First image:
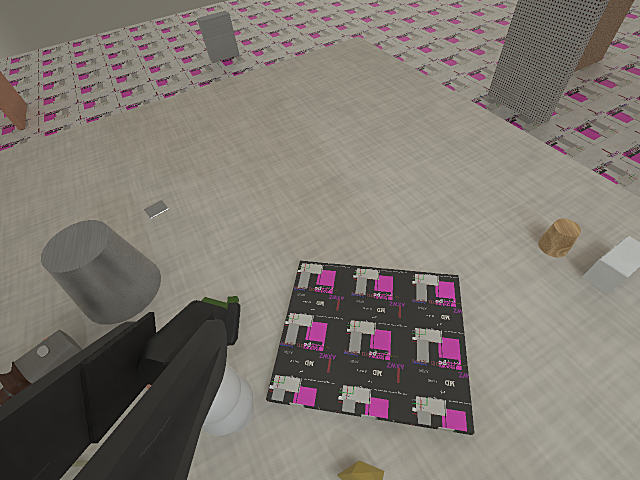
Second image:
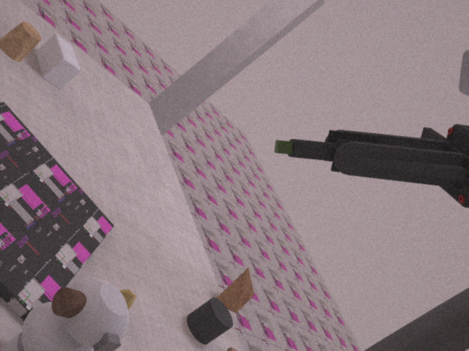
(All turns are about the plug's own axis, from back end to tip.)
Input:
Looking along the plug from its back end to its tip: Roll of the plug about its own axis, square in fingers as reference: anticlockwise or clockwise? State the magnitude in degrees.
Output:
17.4° clockwise
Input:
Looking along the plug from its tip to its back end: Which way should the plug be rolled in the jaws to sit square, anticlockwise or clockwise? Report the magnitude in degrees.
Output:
17.4° clockwise
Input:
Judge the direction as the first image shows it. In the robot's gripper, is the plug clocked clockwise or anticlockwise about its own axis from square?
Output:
clockwise
